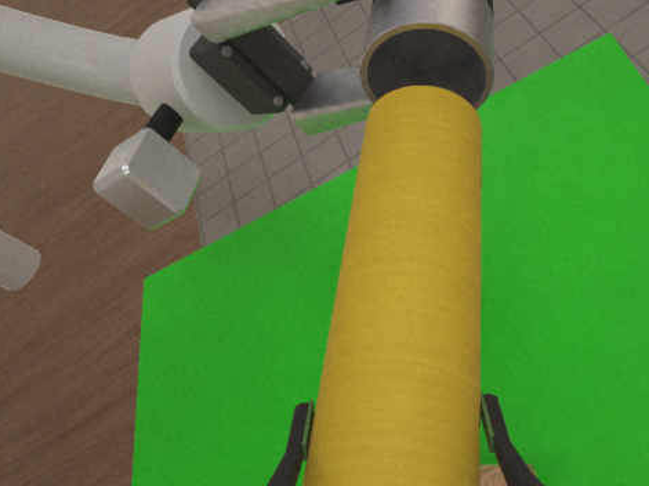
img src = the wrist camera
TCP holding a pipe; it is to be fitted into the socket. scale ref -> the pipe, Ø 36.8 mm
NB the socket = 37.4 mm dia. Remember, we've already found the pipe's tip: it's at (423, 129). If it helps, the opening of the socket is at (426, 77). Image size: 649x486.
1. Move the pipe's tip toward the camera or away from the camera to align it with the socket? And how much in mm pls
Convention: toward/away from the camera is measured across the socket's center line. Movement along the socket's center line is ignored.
Toward, 13.7 mm
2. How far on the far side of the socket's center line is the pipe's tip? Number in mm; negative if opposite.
13.7
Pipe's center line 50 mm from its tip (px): (411, 259)
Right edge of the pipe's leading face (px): (481, 134)
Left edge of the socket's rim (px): (367, 72)
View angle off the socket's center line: 40 degrees
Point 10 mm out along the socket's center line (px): (424, 99)
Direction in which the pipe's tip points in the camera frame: [0.09, -0.72, 0.69]
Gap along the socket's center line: 9.1 mm
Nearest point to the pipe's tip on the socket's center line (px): (424, 97)
